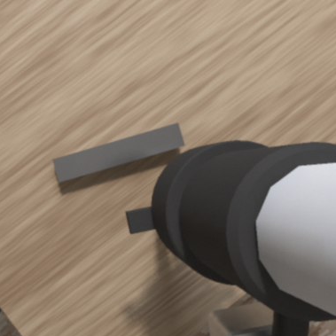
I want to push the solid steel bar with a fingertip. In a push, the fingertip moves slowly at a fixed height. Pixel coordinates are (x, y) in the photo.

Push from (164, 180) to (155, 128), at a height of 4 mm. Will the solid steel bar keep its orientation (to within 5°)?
No
